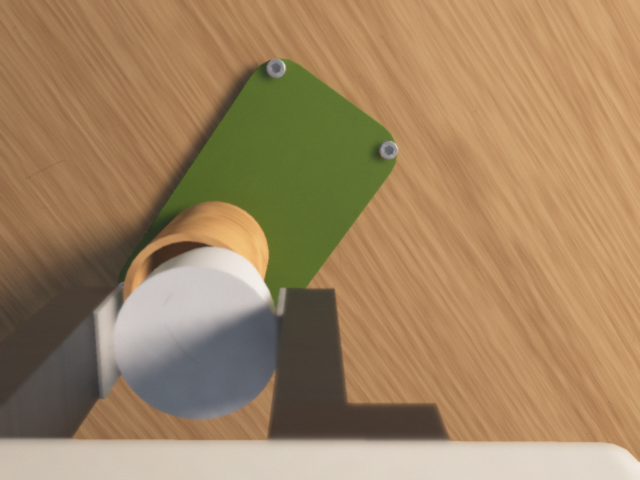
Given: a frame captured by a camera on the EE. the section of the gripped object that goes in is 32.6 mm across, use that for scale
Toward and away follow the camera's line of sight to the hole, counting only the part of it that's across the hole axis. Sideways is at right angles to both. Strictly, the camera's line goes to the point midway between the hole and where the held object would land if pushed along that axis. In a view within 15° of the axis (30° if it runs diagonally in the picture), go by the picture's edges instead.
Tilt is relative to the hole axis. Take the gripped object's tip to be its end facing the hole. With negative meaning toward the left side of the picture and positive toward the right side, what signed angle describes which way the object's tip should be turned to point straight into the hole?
+2.3°
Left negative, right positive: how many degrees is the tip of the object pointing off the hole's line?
-2.3°
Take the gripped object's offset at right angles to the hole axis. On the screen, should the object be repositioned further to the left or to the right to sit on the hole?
It should be repositioned further to the left.
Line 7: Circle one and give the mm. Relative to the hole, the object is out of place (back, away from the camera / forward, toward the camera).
Forward, toward the camera, 9.4 mm
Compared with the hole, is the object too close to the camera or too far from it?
Too close
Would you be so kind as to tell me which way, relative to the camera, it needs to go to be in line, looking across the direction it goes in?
Away from the camera
